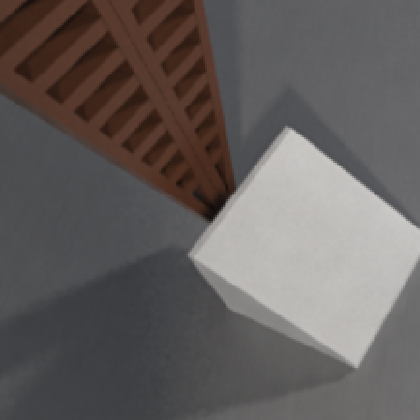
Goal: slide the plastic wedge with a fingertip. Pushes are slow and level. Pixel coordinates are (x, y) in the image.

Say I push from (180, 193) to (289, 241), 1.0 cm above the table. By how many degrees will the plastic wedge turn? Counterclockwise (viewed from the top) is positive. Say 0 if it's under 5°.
0

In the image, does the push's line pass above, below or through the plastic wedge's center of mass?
Through it
